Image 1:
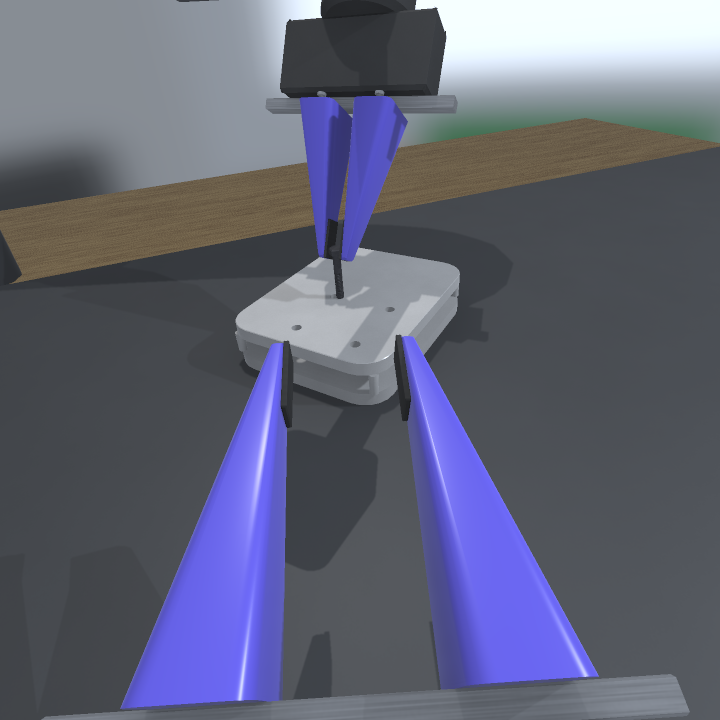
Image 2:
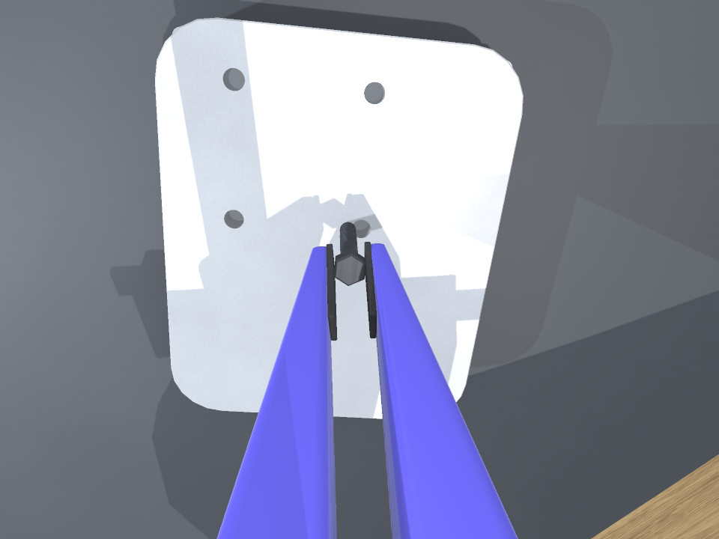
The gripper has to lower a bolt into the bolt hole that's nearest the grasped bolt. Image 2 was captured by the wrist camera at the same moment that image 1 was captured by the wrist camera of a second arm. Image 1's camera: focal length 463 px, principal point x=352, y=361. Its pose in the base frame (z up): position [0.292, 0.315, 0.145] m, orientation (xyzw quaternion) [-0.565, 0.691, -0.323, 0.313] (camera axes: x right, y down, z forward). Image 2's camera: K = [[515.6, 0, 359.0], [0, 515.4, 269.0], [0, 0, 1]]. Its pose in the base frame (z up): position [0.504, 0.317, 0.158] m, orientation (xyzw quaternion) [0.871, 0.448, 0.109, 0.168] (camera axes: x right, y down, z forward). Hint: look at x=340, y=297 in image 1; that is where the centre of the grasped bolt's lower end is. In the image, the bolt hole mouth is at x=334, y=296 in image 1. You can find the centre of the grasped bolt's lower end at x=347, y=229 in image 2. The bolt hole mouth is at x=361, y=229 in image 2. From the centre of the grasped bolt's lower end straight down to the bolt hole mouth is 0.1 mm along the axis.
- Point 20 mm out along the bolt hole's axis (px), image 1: x=331, y=266
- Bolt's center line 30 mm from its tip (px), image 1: x=336, y=251
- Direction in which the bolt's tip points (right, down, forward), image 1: [0.07, 0.80, 0.59]
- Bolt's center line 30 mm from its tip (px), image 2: x=349, y=266
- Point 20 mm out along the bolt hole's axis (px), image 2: x=364, y=252
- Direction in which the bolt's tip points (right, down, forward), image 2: [-0.04, -0.39, 0.92]
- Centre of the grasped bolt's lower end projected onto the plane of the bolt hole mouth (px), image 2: x=347, y=229
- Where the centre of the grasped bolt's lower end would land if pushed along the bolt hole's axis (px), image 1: x=340, y=297

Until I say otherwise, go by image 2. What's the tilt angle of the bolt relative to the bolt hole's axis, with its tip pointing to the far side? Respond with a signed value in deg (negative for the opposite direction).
0

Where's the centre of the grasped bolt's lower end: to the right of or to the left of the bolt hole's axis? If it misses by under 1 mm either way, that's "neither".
Left

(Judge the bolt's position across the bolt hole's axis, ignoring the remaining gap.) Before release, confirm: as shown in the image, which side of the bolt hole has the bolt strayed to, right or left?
Left
